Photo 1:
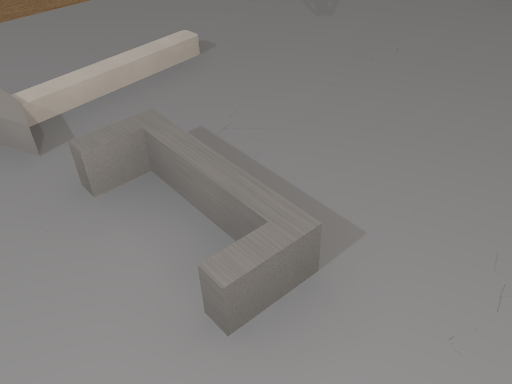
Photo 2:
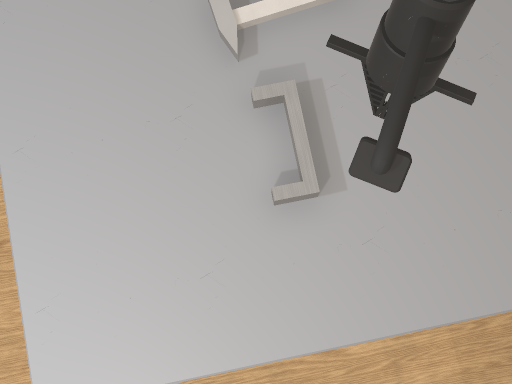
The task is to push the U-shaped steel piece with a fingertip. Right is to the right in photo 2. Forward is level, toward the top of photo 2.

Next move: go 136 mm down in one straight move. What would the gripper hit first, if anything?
Nothing
